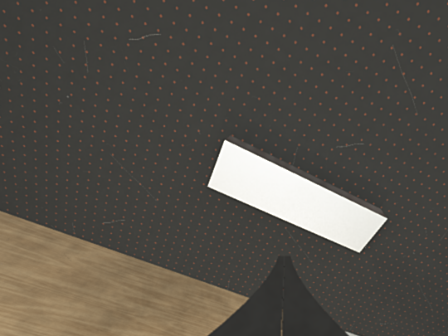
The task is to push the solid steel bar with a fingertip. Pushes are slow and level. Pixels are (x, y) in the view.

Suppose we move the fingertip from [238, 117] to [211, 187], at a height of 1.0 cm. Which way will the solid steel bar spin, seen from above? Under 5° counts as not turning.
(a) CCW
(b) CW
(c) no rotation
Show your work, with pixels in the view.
In the view, it goes mostly down.
The center of mass is at [299, 198].
The push's line passes left of the center of mass.
Pushing down, left of the center of mass, turns it counterclockwise.
Answer: a
